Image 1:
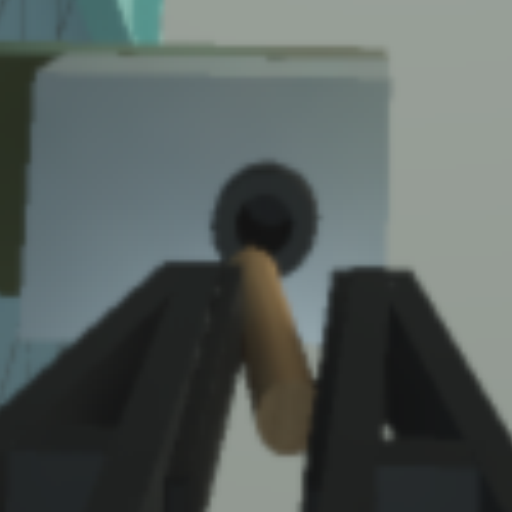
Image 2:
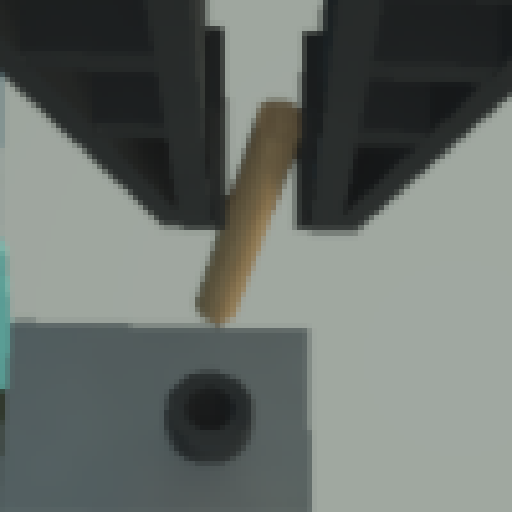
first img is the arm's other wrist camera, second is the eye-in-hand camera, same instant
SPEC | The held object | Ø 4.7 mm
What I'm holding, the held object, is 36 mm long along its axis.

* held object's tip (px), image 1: (249, 277)
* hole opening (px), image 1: (264, 225)
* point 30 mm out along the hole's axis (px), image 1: (245, 296)
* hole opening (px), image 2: (210, 408)
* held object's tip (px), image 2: (215, 304)
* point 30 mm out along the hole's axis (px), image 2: (217, 282)
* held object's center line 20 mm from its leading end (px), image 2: (249, 211)
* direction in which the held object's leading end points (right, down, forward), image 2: [-0.28, 0.44, 0.85]
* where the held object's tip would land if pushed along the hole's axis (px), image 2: (210, 406)
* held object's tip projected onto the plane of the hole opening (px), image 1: (264, 222)
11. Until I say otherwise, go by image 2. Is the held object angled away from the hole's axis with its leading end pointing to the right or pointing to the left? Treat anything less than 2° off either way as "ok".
left
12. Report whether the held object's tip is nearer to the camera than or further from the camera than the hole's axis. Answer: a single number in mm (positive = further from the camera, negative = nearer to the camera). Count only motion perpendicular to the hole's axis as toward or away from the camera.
+0.3
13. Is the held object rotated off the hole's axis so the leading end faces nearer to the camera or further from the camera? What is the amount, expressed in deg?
1° further
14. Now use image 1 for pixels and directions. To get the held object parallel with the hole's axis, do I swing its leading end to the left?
no
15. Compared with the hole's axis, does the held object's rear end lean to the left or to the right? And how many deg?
8° right
